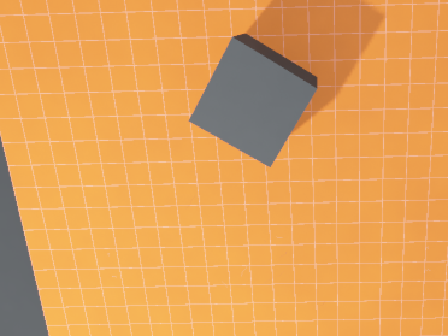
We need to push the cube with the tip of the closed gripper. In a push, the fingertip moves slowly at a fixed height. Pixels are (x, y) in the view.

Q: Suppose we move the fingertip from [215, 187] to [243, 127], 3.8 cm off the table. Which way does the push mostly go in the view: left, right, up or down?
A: up

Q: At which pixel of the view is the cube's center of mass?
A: [257, 97]

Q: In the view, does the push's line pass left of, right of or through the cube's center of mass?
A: Through it

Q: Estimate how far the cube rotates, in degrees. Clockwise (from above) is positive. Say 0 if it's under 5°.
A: 0
